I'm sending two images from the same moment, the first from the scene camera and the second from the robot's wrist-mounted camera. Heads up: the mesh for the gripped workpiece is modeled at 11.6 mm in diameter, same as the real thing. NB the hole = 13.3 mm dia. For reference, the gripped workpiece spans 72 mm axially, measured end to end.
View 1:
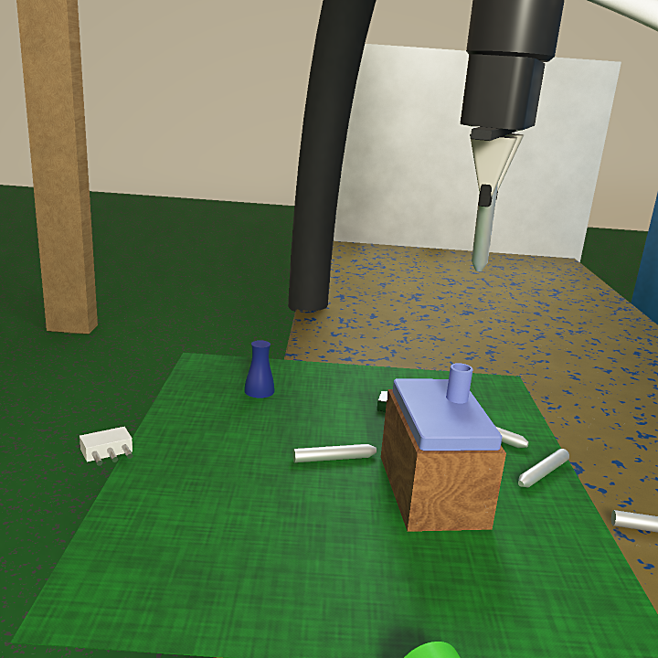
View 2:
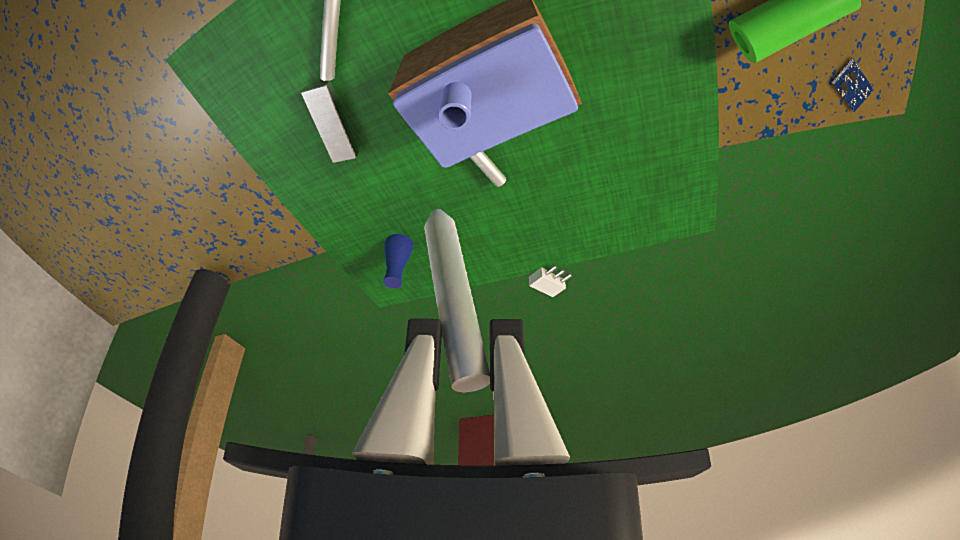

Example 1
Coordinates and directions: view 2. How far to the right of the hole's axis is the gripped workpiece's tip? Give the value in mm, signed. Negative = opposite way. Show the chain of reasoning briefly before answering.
Tip at x=437, y=214, hole at x=454, y=117
Gap along the axis ≈ 76.8 mm
Pushed straight in, it lands at x=449, y=115
Its miss has a component of 4.9 px left
Scale that way ≈ 1.9 px/mm
Offset = 4.9 / 1.9 = 2.6 mm
Final answer: -2.6
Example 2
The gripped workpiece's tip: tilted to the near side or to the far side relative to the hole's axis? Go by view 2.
far side
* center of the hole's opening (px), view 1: x=461, y=367
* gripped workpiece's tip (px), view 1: x=478, y=270
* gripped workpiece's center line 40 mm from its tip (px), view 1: x=484, y=218
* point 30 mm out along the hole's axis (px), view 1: x=467, y=330
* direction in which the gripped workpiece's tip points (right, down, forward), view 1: [0.01, 0.85, 0.53]
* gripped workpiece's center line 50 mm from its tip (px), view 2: x=458, y=321
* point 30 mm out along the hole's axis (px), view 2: x=450, y=148
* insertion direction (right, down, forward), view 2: [0.01, -0.77, 0.63]
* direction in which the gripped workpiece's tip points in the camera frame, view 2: [-0.20, -0.76, 0.62]
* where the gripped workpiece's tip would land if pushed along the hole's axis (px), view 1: x=464, y=366
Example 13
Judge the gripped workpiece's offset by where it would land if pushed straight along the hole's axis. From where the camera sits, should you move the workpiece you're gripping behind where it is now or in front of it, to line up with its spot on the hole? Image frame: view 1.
In front
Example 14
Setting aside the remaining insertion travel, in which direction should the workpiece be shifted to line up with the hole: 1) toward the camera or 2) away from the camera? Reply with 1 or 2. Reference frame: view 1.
1
